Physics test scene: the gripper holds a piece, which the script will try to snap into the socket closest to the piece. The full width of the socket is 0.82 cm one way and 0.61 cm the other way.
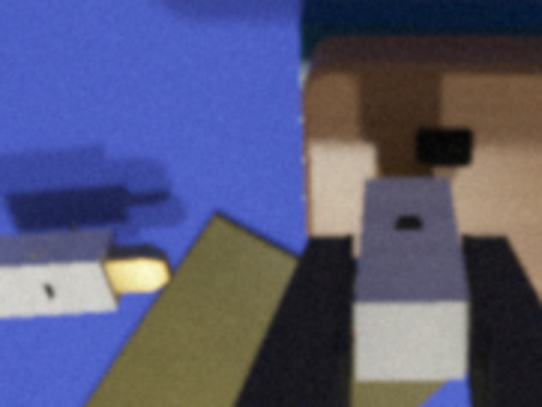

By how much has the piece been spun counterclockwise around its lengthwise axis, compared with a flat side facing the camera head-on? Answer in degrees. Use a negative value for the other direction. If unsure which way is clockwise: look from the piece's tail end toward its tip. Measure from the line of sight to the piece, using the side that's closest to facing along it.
-3
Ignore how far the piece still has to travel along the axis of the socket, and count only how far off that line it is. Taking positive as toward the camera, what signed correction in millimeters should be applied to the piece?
+3 mm
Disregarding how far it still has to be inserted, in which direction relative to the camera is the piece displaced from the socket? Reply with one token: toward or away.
away
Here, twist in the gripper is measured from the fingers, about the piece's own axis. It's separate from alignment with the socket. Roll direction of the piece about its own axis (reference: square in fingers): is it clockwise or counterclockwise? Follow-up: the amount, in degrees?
0°
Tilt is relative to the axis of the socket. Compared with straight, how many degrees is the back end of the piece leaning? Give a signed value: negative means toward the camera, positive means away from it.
+5°
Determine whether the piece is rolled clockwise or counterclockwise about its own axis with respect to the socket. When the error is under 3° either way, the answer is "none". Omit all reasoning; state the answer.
none
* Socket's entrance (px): [444, 147]
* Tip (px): [405, 173]
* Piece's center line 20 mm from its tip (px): [408, 254]
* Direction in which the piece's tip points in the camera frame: [0.00, -0.44, 0.90]
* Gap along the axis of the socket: 0 mm
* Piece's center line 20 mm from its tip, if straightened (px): [406, 241]
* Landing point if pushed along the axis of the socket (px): [405, 172]
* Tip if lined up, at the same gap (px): [444, 148]
